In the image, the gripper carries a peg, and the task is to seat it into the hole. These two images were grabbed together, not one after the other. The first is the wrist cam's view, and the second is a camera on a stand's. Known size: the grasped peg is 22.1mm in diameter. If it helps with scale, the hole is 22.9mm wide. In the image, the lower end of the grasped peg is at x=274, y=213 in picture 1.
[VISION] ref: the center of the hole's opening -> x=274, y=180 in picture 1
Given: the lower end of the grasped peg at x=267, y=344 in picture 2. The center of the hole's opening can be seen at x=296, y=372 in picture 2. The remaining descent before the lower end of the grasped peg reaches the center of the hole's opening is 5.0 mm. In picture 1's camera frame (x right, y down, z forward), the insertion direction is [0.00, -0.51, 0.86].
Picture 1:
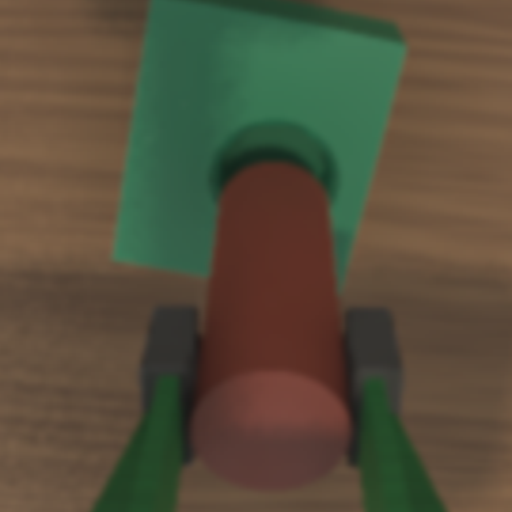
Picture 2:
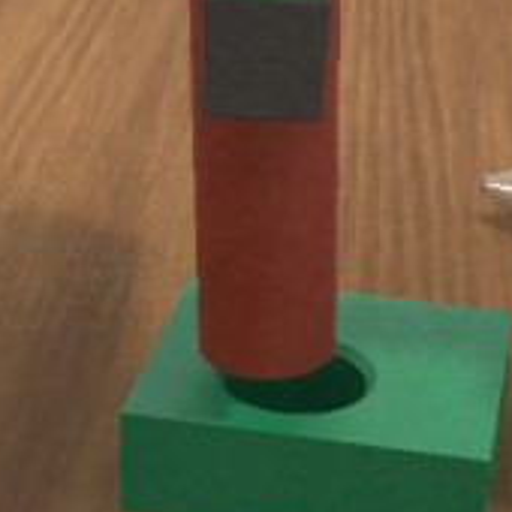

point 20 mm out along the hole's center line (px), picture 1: x=273, y=224
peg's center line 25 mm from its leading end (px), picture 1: x=273, y=280
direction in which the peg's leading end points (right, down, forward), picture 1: [0.00, -0.54, 0.84]
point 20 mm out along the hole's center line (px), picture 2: x=301, y=261
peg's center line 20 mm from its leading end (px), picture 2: x=266, y=231
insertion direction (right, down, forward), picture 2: [-0.02, 0.89, 0.47]
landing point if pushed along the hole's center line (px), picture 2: x=266, y=372
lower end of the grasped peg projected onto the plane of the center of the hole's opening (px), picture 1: x=274, y=203
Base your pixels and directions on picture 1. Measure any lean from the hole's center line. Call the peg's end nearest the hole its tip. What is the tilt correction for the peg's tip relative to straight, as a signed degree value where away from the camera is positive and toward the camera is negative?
+2°
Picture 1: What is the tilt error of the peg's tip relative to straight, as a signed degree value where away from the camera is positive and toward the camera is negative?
-2°
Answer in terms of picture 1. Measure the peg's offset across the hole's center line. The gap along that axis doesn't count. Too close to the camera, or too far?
Too far.
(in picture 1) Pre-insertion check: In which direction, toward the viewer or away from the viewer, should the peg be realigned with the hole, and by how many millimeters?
Toward the viewer, 4.9 mm
